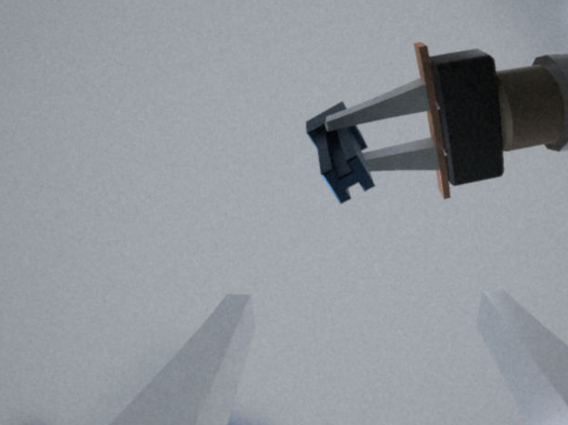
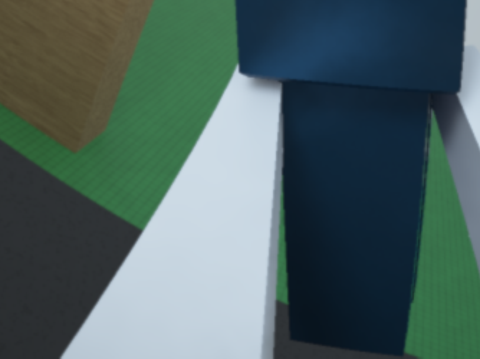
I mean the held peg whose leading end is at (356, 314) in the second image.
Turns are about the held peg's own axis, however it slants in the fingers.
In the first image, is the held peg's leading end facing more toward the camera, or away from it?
Toward

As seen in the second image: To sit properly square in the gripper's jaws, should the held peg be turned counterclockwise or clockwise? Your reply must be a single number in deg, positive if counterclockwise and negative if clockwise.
+15

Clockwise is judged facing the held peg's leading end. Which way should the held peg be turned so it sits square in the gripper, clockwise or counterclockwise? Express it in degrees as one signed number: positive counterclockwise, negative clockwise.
-15
